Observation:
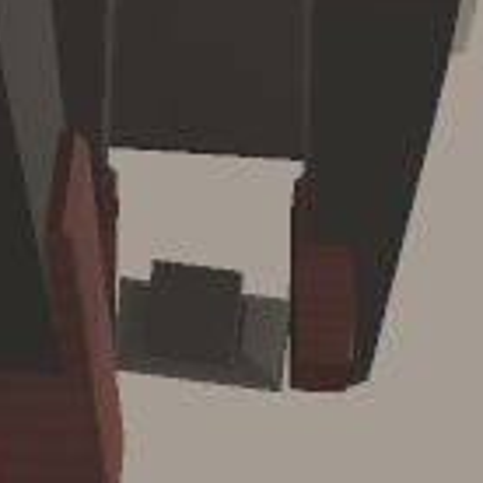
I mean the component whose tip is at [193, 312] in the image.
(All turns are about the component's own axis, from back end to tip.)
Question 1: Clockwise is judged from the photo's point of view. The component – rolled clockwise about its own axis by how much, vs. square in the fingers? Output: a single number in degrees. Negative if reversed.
5
